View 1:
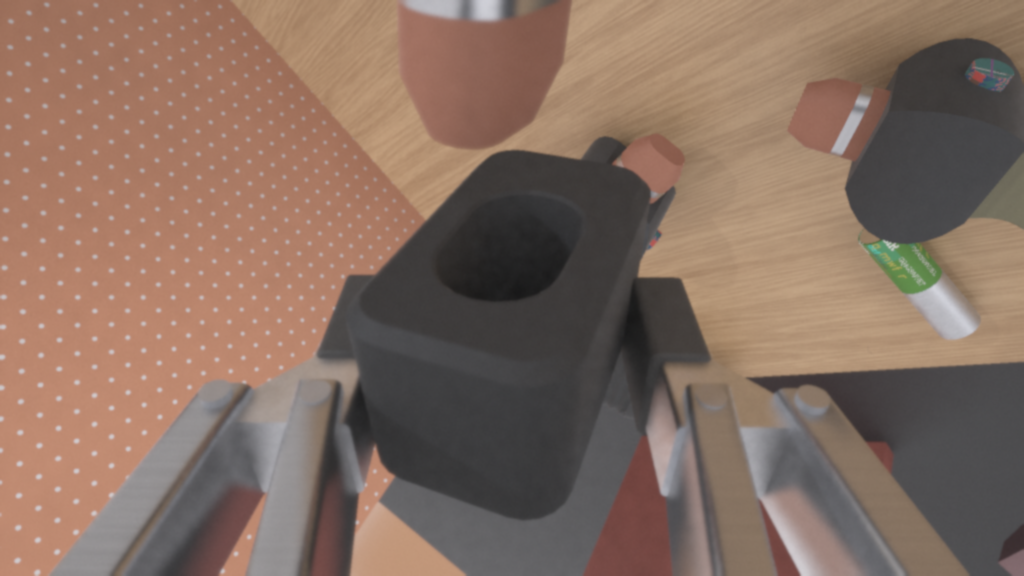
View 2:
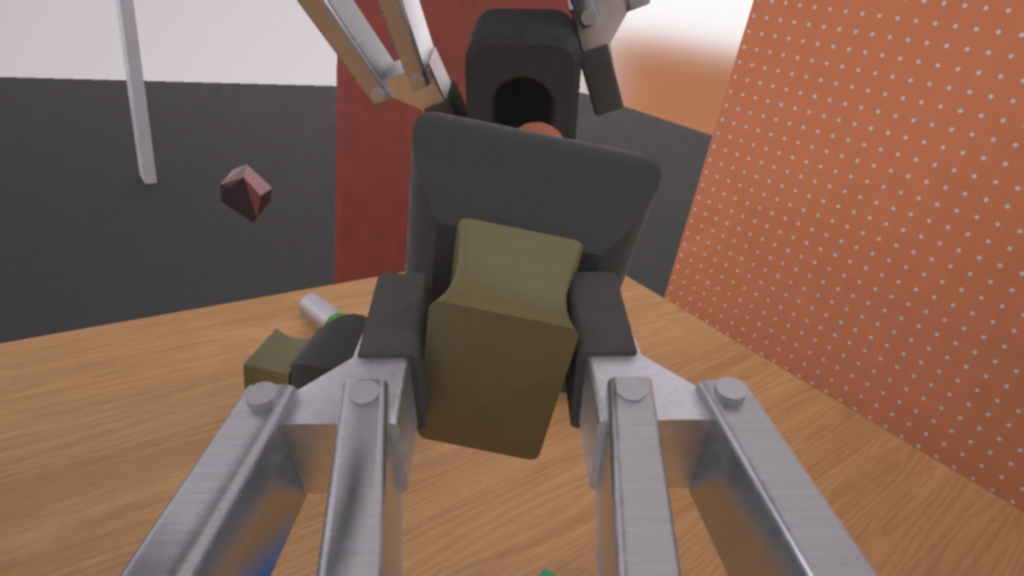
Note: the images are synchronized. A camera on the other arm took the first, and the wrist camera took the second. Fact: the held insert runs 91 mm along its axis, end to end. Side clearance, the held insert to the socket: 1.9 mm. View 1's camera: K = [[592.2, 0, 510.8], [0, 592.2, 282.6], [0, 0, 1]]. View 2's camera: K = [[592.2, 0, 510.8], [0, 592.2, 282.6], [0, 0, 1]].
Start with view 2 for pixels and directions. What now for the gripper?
Swing the held insert's back end 5° right, pivoting on its leading end. Turn it 9° counterclockwise, as seen from its back end. Shift the held insert 4.6 mm left. Then guide it straight in.
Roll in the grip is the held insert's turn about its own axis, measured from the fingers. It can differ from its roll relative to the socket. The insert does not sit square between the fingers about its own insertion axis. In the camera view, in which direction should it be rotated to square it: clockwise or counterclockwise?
Counterclockwise
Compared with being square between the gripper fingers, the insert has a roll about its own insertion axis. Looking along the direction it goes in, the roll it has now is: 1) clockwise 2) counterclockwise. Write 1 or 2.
1
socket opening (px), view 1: [512, 238]
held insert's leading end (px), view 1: [482, 122]
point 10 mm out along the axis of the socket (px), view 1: [512, 183]
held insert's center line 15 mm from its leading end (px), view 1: [489, 12]
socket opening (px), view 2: [522, 127]
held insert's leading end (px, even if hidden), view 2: [536, 153]
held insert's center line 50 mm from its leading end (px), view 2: [516, 254]
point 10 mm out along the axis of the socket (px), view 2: [521, 140]
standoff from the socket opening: 19.1 mm
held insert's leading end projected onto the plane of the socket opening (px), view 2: [536, 127]
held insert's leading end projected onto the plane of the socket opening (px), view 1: [486, 233]
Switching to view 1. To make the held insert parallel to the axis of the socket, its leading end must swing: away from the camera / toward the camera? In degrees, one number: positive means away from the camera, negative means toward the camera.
0
